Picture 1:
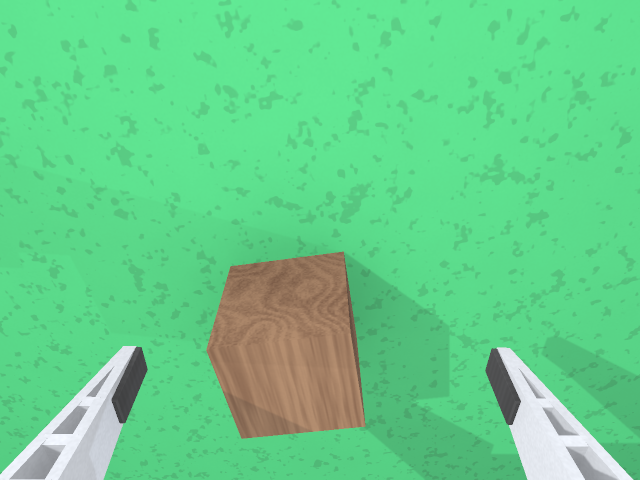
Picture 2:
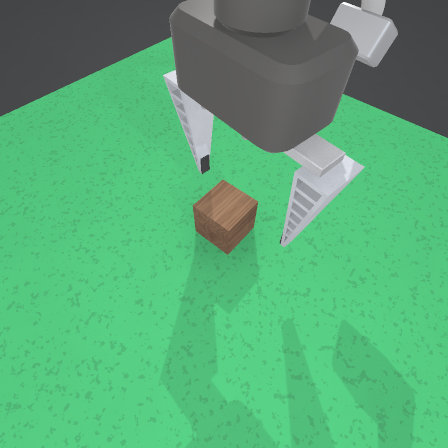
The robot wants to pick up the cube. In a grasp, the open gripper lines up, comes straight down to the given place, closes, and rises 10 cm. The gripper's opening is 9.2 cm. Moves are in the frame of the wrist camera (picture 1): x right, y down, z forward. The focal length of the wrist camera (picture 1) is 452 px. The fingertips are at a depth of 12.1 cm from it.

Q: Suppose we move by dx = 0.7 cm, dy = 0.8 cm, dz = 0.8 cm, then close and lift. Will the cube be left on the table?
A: No

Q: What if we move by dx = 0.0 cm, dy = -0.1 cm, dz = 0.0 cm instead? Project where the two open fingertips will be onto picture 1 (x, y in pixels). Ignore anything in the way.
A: (145, 354) and (487, 355)
